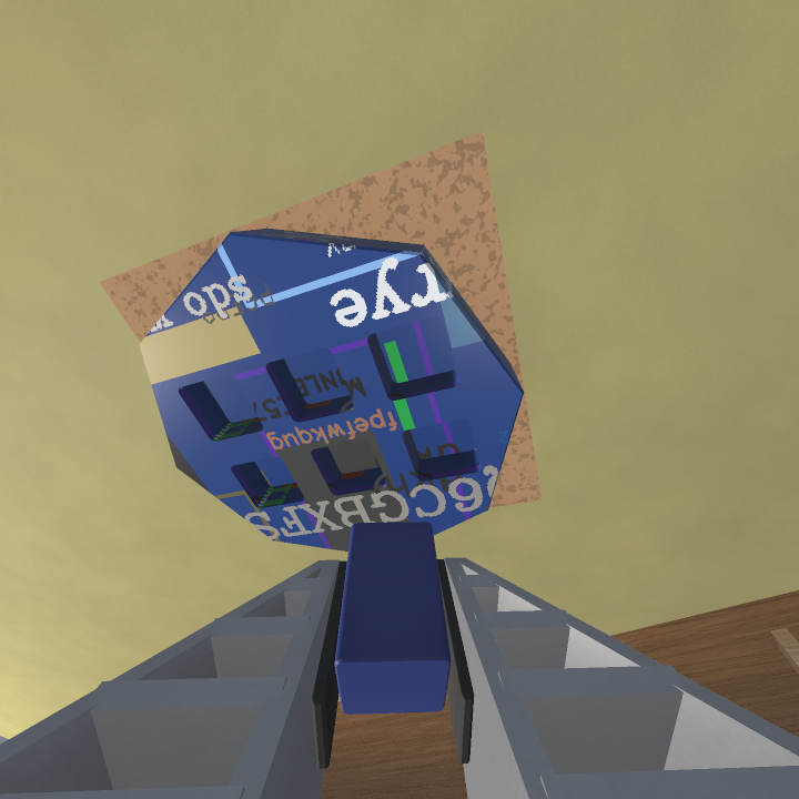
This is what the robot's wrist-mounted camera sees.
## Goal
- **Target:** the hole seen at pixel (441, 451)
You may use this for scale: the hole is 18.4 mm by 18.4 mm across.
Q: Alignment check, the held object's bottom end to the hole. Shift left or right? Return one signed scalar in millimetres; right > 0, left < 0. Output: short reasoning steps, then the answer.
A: Leading end at [392, 548], hole at [441, 451]
Gap along the axis ≈ 24.6 mm
Pushed straight in, it lands at [402, 476]
Its miss has a component of 37.9 px left
Scale that way ≈ 3.52 px/mm
Offset = 37.9 / 3.52 = 10.8 mm
Answer: 10.8
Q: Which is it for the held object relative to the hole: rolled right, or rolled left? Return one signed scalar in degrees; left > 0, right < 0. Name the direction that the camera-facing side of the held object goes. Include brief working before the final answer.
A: Across its leading end, its midline runs from [353, 549] to [430, 548]
Matched to the hole, that would run from [355, 557] to [429, 540]
So it's rolled about 18° right
Answer: -18
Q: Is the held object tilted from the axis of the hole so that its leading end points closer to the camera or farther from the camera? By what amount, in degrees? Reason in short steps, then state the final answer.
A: Leading end at [392, 548]
20 mm back along its center line: [392, 644]
If it were straight, that would be at [378, 644]
The difference has a component of 1.3 px closer to the camera
At about 2.92 px/mm, that's 1.3 / 2.92 = 0.4 mm
Its back end leans asin(0.4 / 20) = 1° that way, so its leading end points farther from the camera
Answer: 1 degree farther
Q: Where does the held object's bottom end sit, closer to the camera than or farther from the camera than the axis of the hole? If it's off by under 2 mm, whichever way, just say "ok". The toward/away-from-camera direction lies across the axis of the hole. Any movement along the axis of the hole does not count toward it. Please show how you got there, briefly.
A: Leading end at [392, 548], hole at [441, 451]
Gap along the axis ≈ 24.6 mm
Pushed straight in, it lands at [402, 476]
Its miss has a component of 27.9 px farther from the camera
Scale that way ≈ 2.75 px/mm
Offset = 27.9 / 2.75 = 10.1 mm
Answer: farther
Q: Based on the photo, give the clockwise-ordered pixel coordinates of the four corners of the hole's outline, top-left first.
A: [400, 431], [467, 417], [481, 471], [418, 482]
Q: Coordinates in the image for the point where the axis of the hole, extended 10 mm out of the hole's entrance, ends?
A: [442, 476]
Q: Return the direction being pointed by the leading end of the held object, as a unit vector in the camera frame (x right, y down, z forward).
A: [-0.03, -0.47, 0.88]
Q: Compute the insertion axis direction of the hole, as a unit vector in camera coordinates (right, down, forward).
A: [0.10, -0.48, 0.87]
